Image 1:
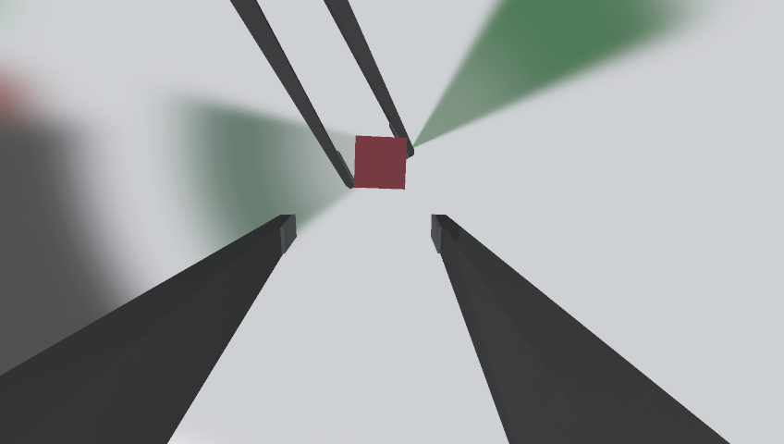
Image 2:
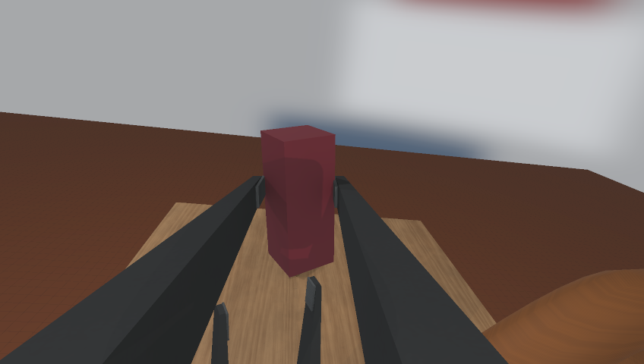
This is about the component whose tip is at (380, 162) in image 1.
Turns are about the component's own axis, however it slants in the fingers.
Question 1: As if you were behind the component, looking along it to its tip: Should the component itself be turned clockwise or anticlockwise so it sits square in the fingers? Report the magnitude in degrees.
Clockwise, 30.2 deg
